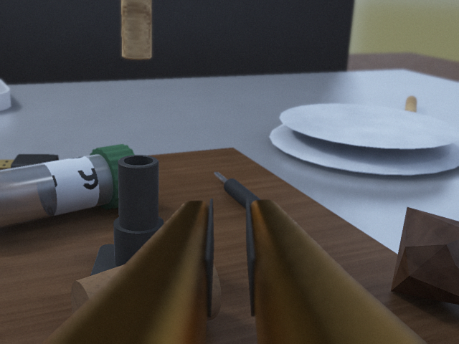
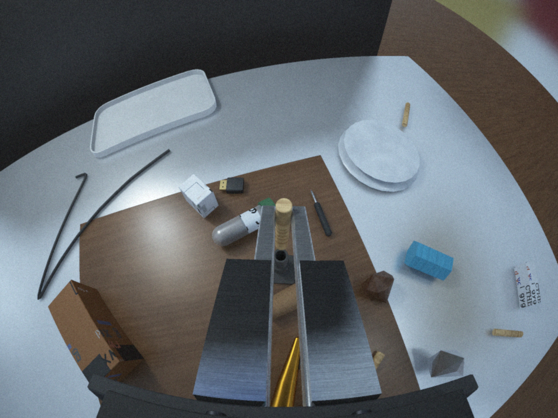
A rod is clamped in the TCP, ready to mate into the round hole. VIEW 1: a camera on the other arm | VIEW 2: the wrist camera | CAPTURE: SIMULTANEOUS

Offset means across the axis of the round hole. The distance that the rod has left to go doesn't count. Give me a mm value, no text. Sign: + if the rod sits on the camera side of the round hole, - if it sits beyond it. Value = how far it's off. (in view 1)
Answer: 1.7

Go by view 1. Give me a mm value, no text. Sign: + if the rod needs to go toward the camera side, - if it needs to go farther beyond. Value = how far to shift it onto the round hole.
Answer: -1.7
